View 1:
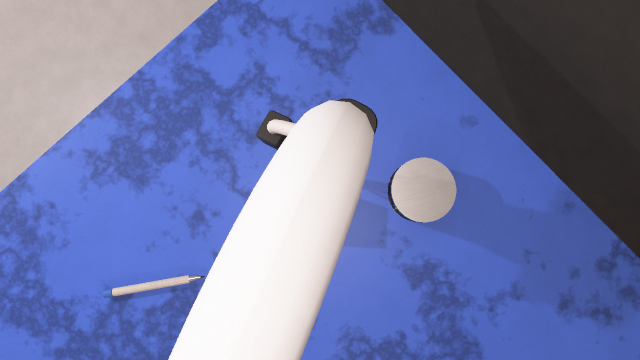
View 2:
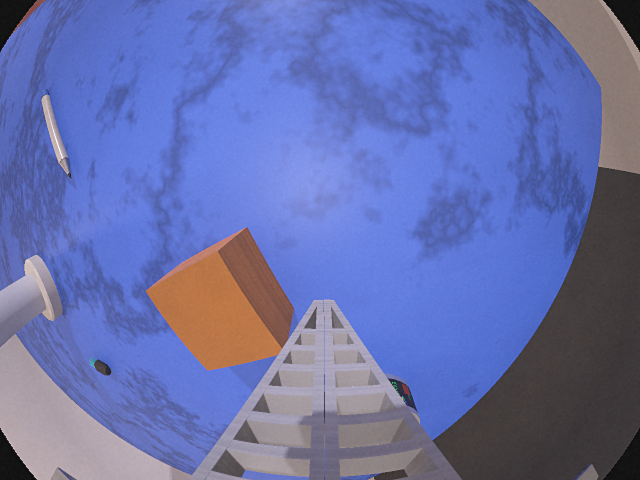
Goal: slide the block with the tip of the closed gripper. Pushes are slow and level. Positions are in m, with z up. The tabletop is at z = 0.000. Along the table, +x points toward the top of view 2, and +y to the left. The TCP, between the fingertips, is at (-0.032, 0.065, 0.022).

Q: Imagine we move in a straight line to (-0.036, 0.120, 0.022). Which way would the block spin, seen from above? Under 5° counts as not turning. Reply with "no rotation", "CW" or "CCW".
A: CW

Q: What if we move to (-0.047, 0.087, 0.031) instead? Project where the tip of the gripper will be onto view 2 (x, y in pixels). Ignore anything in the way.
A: (278, 341)

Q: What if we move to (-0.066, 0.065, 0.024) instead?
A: (322, 358)

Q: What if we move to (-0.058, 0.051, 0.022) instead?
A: (348, 345)

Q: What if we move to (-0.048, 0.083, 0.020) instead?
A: (289, 329)

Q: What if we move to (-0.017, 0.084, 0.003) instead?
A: (287, 264)
